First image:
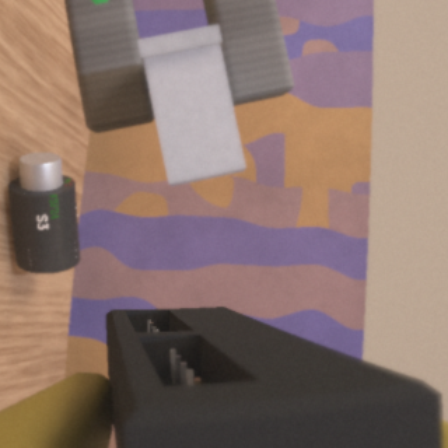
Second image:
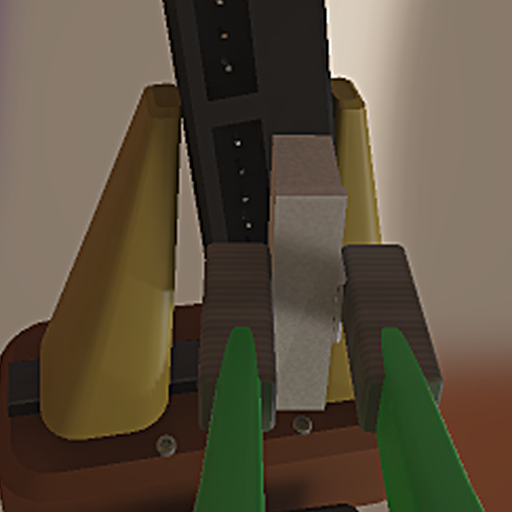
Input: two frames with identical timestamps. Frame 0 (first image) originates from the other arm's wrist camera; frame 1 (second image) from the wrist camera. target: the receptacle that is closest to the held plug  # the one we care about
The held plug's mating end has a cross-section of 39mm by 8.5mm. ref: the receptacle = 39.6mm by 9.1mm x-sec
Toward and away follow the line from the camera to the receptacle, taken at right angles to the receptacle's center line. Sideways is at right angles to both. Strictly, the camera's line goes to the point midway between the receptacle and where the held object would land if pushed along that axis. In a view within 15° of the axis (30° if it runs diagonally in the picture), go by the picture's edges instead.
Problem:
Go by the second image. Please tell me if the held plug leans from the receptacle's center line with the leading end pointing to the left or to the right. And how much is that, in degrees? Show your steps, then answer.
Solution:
Leading end at (295, 239)
10 mm back along its center line: (299, 283)
If it were straight, that would be at (312, 276)
The difference has a component of 14.5 px to the left
At about 6.82 px/mm, that's 14.5 / 6.82 = 2.1 mm
Its back end leans asin(2.1 / 10) = 12° that way, so its leading end points to the right
Answer: right, 12°

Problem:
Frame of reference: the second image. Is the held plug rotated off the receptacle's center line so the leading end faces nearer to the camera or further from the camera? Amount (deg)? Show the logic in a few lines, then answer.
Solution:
Leading end at (295, 239)
10 mm back along its center line: (299, 283)
If it were straight, that would be at (312, 276)
The difference has a component of 2.2 px further from the camera
At about 5.42 px/mm, that's 2.2 / 5.42 = 0.4 mm
Its back end leans asin(0.4 / 10) = 2° that way, so its leading end points nearer to the camera
Answer: nearer, 2°

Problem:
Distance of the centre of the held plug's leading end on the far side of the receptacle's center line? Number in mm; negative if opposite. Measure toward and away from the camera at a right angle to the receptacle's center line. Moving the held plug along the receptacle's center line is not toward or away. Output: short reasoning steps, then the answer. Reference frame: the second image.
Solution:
The second image: leading end at (295, 239), receptacle at (248, 216)
The first image: leading end at (200, 176), receptacle at (185, 354)
Let g be the gap along the axis, d the offset away from the second image's camera, and s the offset to the right in the second image
s ≈ 5.9 mm
In the second image it looks 6.0 mm out along the axis: 0.55 g + 0.84 d - 0.03 s = 6.0
In the first image it looks 23.8 mm out along the axis: 0.99 g - 0.14 d + 0.05 s = 23.8
Solving: g = 22.7 mm, d = -7.5 mm
Answer: -7.5

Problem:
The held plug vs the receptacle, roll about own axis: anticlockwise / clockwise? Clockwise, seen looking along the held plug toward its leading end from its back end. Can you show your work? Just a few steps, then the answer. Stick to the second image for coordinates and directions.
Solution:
Across its leading end, its midline runs from (268, 239) to (321, 239)
Matched to the receptacle, that would run from (268, 241) to (321, 236)
So it's rolled about 7° clockwise
Answer: clockwise

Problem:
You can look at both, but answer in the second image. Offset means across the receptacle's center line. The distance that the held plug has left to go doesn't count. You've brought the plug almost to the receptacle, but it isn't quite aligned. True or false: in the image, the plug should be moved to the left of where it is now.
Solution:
True

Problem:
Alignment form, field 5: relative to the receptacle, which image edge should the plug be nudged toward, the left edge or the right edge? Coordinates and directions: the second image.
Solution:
Left edge
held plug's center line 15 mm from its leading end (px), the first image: (178, 69)
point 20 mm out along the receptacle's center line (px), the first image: (179, 191)
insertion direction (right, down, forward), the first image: [0.04, 0.96, -0.28]
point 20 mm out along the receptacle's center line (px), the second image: (272, 278)
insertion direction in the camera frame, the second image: [-0.20, -0.40, 0.89]
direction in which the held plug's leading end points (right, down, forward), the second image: [-0.01, -0.51, 0.86]
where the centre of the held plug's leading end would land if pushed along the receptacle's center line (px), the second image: (264, 173)
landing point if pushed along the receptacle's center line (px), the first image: (206, 344)
